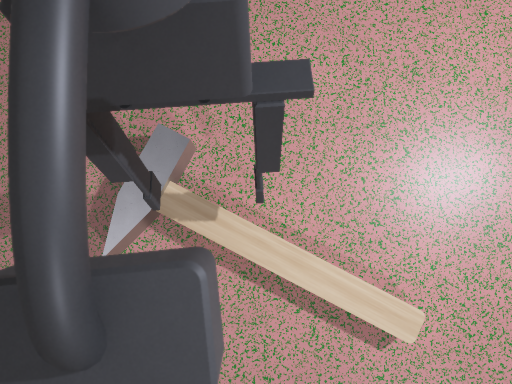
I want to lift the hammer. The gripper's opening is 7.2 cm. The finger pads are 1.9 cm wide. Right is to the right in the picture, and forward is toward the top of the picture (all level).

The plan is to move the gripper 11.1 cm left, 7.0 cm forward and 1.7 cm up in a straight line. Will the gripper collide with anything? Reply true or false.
false
